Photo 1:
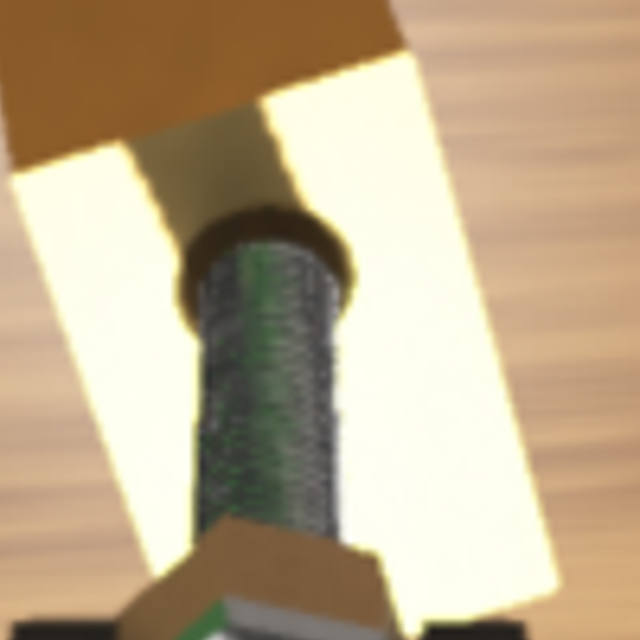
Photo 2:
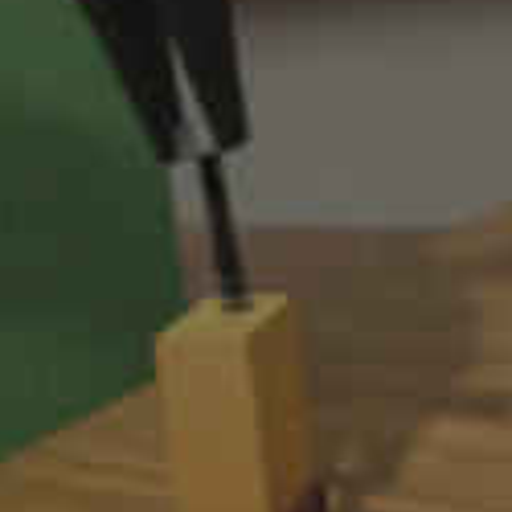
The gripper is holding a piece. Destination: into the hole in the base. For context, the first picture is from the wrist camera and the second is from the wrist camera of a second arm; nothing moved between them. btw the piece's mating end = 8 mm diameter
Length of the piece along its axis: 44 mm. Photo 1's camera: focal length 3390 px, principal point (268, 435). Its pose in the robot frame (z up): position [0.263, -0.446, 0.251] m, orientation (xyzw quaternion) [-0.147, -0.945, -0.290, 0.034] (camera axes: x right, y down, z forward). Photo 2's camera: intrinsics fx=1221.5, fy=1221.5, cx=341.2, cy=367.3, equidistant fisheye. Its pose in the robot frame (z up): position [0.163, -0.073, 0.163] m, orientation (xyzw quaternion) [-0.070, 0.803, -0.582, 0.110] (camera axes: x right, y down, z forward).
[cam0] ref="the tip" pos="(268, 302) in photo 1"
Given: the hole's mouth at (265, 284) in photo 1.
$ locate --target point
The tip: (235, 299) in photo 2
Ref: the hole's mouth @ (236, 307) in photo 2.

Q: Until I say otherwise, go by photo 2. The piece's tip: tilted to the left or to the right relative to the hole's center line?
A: Right
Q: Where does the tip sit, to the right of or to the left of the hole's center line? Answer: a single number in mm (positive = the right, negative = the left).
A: -0.1
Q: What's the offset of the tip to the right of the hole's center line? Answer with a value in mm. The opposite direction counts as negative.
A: -0.1
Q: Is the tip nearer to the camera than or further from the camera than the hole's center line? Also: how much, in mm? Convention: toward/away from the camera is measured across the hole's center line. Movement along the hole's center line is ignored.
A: 0.0 mm
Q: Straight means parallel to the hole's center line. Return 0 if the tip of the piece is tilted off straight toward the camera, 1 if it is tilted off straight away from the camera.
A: 0
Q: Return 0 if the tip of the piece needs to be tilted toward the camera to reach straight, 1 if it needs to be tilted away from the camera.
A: 1
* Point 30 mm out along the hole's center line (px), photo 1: (357, 595)
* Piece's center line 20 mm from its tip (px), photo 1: (268, 475)
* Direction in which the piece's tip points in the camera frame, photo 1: [0.00, -0.47, 0.88]
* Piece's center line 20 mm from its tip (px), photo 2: (220, 219)
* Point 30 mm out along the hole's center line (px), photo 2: (222, 187)
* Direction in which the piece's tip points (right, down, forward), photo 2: [0.18, 0.97, 0.15]
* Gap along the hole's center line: 2.0 mm
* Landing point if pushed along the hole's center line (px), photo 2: (236, 307)
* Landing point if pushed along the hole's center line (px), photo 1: (263, 284)
